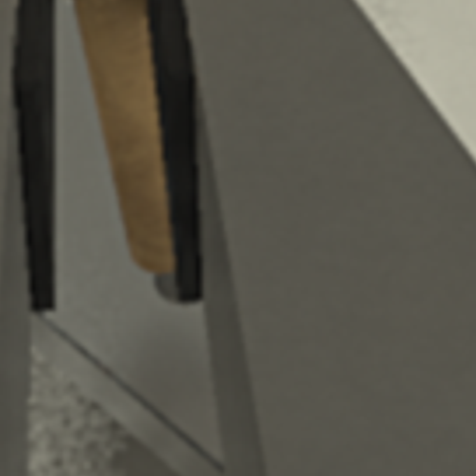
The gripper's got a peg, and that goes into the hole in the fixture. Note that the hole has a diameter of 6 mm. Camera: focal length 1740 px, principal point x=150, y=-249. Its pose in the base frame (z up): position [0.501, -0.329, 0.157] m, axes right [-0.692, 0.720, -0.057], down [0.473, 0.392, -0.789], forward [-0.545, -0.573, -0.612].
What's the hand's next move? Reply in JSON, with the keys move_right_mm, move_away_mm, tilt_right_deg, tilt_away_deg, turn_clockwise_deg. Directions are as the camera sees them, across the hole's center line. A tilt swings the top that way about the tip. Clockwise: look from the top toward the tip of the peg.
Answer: {"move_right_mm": 1.9, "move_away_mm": 3.1, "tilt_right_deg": 4, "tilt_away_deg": 1, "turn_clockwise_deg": 0}

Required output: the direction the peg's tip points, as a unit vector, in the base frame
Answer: [-0.06, 0.04, -1.00]

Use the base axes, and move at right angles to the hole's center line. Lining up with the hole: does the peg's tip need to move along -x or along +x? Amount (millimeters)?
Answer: -x, 3.5 mm

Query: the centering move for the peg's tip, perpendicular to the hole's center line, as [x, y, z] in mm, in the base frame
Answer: [-3.5, -1.0, 0.0]

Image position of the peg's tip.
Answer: x=161, y=245

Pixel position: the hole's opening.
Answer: x=185, y=277

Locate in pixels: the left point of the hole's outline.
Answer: x=152, y=279

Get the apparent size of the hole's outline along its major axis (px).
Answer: 66 px

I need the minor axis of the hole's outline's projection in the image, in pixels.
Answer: 56 px

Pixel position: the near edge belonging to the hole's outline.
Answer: x=188, y=305

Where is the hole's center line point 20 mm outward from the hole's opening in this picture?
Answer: x=175, y=132

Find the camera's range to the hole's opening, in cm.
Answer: 16.5 cm

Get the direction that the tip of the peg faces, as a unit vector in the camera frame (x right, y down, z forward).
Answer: [0.13, 0.77, 0.62]

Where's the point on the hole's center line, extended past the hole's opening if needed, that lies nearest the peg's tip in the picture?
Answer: x=181, y=213

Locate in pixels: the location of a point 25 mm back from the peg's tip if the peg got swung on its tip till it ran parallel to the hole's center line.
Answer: x=144, y=46

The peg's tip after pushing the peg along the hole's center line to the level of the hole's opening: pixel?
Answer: x=167, y=308
